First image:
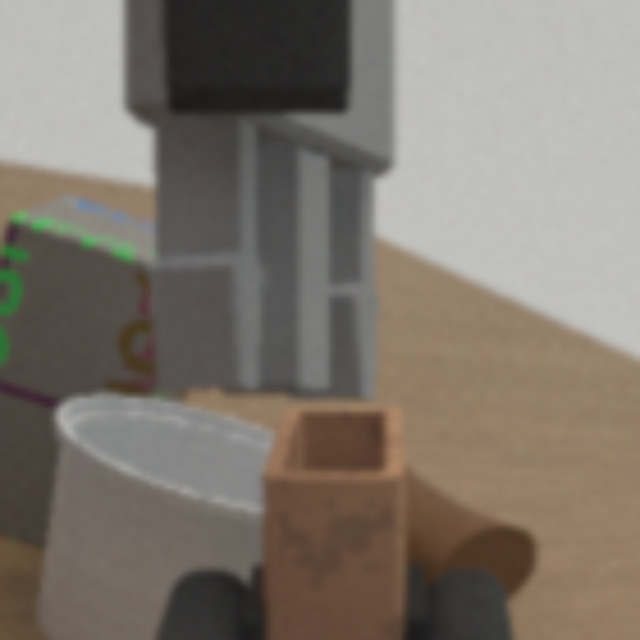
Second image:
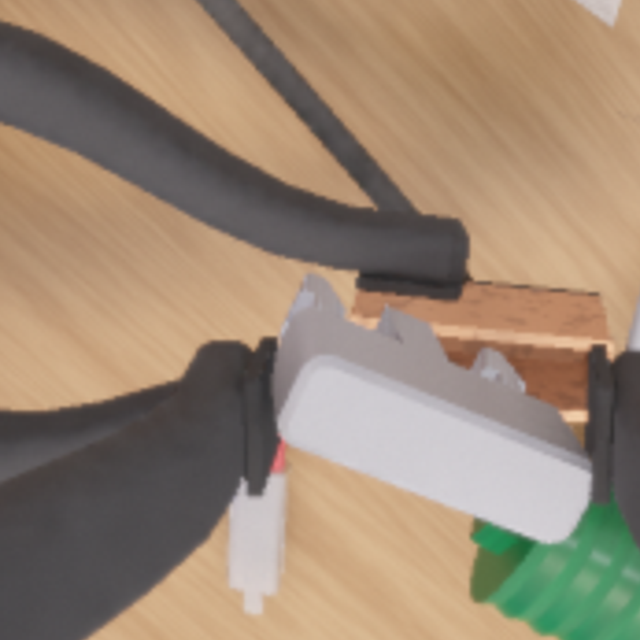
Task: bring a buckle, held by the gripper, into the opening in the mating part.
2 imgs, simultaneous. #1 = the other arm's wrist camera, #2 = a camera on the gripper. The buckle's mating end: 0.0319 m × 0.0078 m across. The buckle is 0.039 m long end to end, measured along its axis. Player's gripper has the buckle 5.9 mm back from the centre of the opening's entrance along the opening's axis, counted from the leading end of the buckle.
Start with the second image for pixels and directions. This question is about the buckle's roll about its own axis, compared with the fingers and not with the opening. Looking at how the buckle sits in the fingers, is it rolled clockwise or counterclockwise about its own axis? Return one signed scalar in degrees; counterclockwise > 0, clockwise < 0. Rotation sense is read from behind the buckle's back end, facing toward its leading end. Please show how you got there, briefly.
Across its leading end, its midline runs from (382, 365) to (408, 313)
Square in the fingers, that would run from (395, 367) to (395, 311)
So it's rolled about 26° clockwise
Answer: -26
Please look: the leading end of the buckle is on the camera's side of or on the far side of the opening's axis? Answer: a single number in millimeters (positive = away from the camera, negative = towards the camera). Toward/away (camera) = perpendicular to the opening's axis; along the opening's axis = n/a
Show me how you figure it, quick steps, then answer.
The second image: leading end at (395, 339), opening at (477, 370)
The first image: leading end at (273, 394), opening at (338, 439)
Let g be the gap along the axis, d the offset away from the second image's camera, and s the offset to the right in the second image
s ≈ -11.4 mm
In the second image it looks -3.9 mm out along the axis: 0.33 g + 0.94 d + 0.08 s = -3.9
In the first image it looks 3.9 mm out along the axis: 0.98 g + 0.17 s = 3.9
Solving: g = 6.0 mm, d = -5.3 mm
Answer: -5.3
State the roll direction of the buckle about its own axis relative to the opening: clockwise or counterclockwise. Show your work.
Across its leading end, its midline runs from (382, 365) to (408, 313)
Matched to the opening, that would run from (392, 367) to (397, 311)
So it's rolled about 21° clockwise
Answer: clockwise
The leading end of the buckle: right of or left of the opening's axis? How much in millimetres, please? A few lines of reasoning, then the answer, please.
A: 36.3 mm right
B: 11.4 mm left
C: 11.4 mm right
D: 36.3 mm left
Leading end at (395, 339), opening at (477, 370)
Gap along the axis ≈ 5.9 mm
Pushed straight in, it lands at (397, 326)
Its miss has a component of 83.9 px left
Scale that way ≈ 7.37 px/mm
Offset = 83.9 / 7.37 = 11.4 mm
Answer: B
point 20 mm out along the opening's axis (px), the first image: (336, 220)
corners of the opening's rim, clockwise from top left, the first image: (298, 410), (386, 410), (386, 473), (280, 473)
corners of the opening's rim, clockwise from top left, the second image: (359, 327), (601, 351), (593, 412), (354, 390)
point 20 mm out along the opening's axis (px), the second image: (476, 423)
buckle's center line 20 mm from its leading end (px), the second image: (417, 393)
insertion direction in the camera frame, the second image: [0.00, -0.35, 0.94]
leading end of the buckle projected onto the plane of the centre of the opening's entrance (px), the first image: (275, 462)
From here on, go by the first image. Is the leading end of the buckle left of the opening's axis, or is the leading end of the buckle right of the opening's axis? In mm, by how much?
5.7 mm left
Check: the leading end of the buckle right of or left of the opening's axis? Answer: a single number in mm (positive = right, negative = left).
-5.7
